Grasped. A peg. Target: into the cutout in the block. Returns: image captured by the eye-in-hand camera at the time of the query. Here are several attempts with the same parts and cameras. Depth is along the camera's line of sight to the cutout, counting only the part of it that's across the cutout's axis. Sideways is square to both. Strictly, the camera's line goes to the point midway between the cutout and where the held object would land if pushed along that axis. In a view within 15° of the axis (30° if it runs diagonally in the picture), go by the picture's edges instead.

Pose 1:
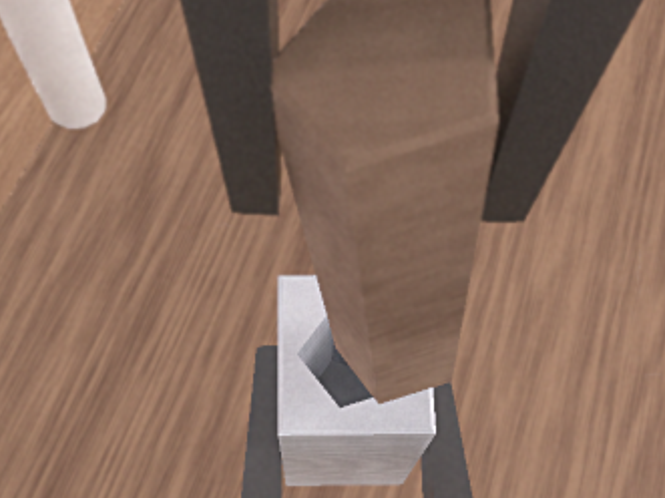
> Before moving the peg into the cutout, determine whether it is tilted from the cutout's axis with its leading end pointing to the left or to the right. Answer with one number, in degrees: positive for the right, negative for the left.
7

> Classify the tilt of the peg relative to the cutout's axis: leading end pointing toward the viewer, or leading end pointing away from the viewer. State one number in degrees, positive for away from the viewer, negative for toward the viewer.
3
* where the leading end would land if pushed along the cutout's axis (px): (391, 371)

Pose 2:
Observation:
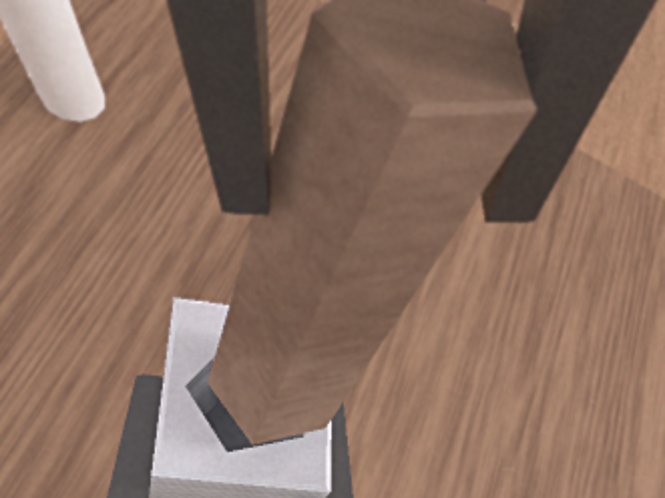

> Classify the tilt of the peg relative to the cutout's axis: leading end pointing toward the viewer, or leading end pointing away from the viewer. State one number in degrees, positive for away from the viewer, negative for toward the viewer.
-4
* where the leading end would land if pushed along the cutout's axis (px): (268, 398)

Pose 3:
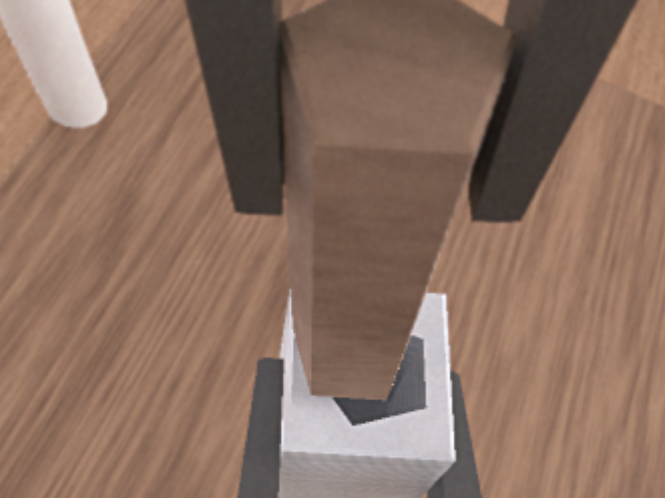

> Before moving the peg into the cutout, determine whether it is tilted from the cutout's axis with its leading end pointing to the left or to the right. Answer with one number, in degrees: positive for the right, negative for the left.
3

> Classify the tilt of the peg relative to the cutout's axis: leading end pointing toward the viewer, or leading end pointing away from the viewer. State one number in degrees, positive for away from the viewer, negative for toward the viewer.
7
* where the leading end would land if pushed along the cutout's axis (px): (348, 356)

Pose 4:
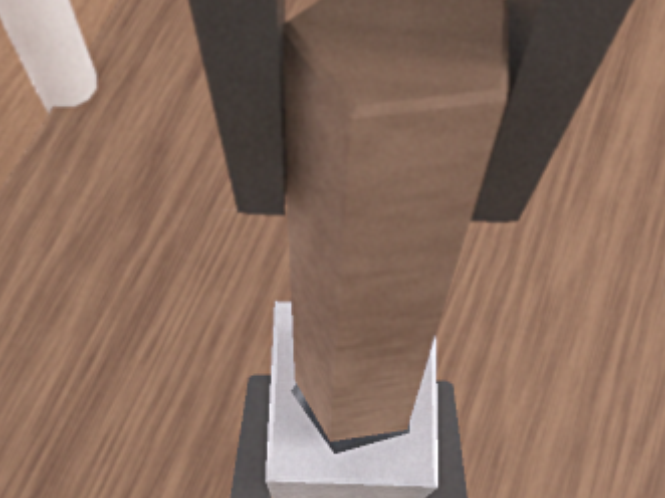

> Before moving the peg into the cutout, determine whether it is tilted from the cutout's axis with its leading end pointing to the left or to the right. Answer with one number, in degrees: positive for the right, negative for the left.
3

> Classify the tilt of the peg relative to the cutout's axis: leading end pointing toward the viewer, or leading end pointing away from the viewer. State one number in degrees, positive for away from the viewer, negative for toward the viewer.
-10
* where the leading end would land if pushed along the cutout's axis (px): (356, 395)

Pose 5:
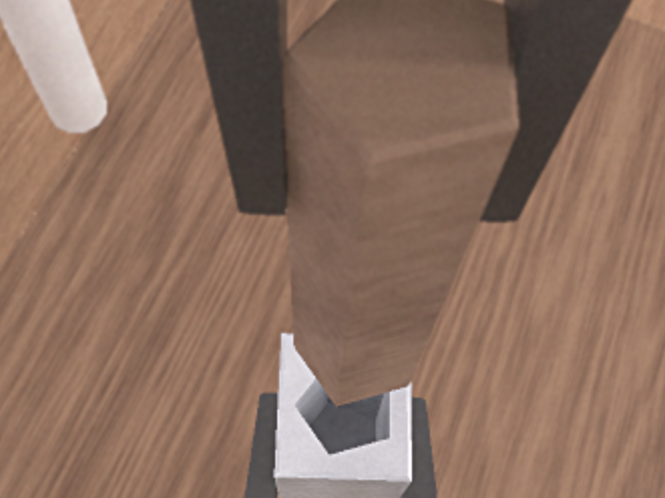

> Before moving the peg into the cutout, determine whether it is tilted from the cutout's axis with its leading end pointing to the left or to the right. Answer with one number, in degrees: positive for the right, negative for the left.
0

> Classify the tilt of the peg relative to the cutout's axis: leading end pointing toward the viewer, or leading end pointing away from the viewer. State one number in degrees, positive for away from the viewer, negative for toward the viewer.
0
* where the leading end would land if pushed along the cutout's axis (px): (346, 406)
